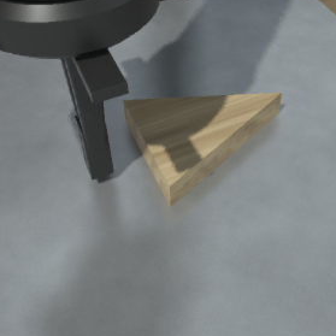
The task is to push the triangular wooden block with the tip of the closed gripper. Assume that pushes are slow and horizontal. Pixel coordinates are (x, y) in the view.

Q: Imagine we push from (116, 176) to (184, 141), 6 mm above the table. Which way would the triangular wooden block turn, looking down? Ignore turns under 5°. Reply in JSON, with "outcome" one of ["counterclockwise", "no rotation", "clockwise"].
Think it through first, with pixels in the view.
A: In the view, it goes mostly right.
The center of mass is at (193, 133).
The push's line passes through the center of mass.
Pushing right, through the center of mass, slides it with almost no turn.
Answer: {"outcome": "no rotation"}
